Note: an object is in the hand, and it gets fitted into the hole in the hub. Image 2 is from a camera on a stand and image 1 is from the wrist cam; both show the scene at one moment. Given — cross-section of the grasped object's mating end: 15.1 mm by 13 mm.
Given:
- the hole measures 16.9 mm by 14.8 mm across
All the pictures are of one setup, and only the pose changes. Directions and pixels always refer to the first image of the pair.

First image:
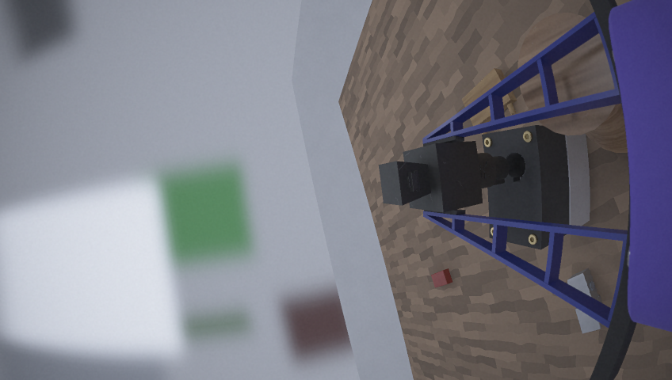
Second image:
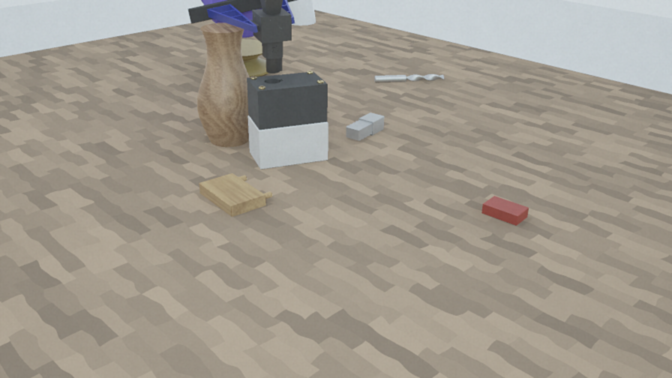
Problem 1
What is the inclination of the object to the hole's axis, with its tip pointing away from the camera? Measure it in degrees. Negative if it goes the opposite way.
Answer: -2
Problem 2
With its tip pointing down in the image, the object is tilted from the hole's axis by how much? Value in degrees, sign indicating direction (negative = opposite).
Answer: 0

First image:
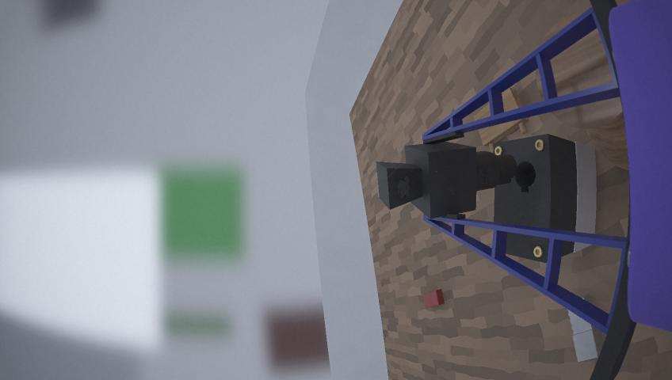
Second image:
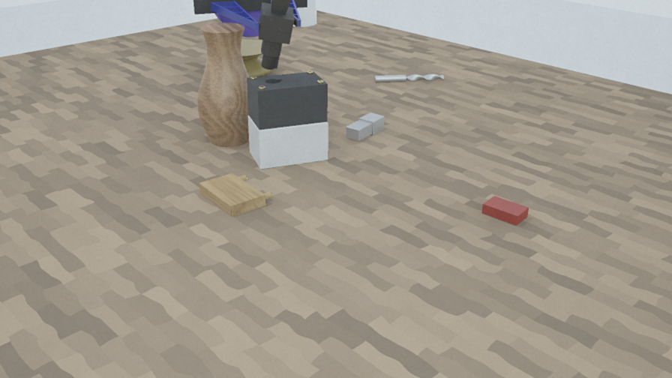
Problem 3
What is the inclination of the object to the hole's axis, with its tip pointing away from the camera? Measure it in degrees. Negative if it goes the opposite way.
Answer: -12
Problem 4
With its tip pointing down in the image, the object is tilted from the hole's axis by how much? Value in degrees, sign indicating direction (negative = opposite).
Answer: -9

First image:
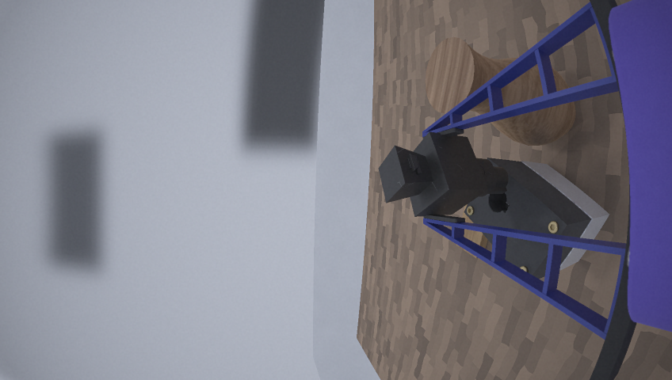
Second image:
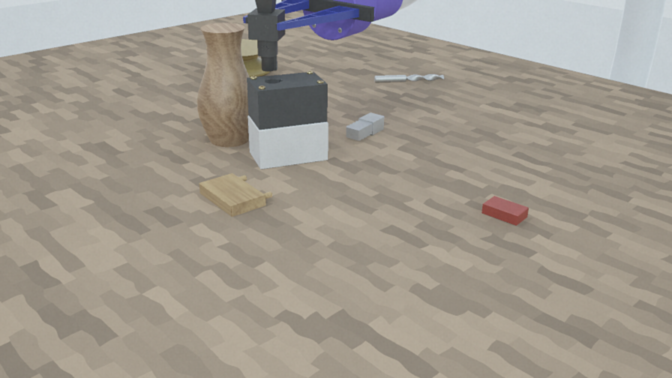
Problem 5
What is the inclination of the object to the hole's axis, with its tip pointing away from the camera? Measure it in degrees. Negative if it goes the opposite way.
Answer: 0
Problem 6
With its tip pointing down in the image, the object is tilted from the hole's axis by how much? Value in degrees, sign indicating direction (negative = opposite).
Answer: 0

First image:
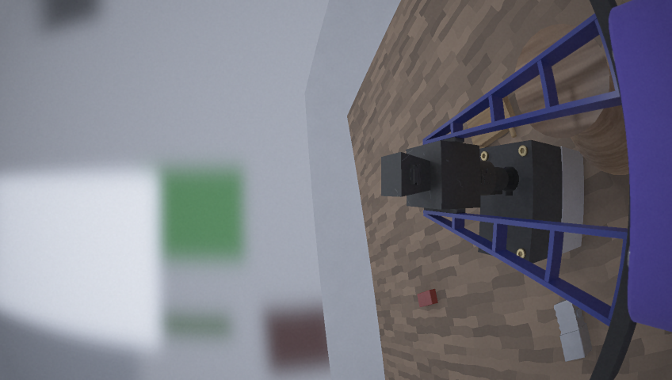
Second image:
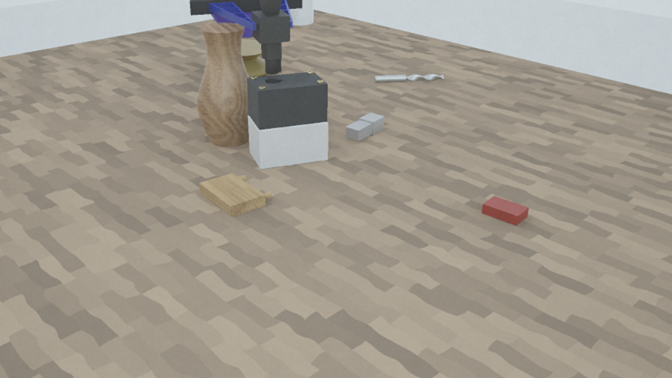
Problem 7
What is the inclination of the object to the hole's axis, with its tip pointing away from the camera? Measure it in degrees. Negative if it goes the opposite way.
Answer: 0
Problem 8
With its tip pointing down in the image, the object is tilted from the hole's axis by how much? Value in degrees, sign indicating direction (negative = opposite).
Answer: 0

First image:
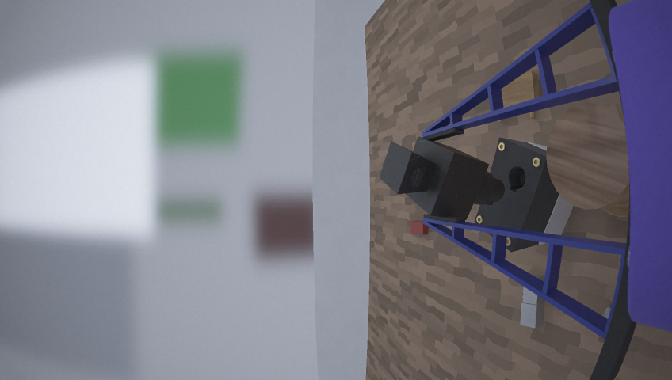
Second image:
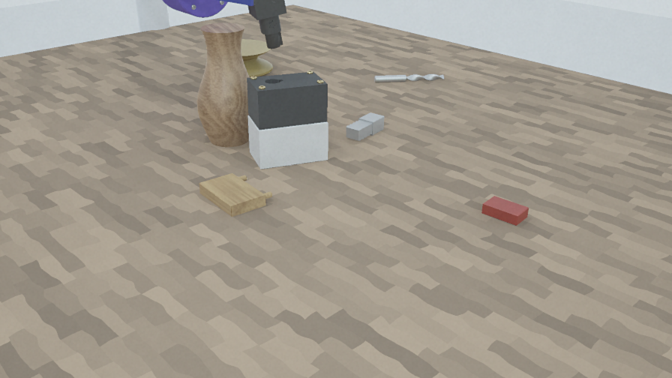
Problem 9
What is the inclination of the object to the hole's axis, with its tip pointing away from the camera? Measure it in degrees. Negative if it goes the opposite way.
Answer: 3
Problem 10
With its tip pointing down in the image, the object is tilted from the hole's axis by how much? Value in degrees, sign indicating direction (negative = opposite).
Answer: 9

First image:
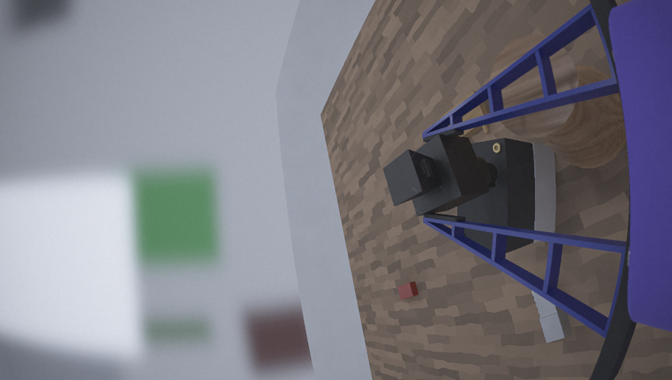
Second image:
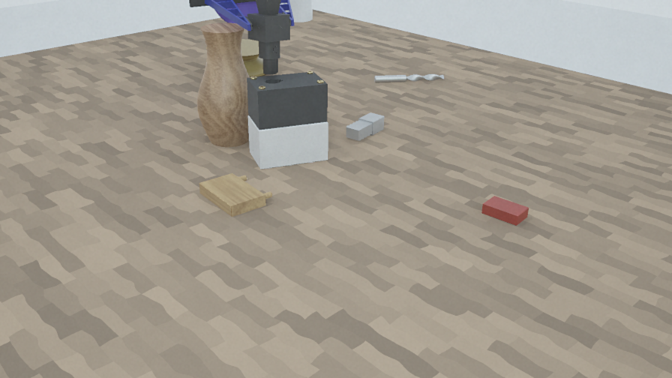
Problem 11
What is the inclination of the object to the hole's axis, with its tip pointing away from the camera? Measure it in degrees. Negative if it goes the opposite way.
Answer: 6
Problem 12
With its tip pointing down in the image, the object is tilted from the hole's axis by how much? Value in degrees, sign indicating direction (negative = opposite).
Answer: -2
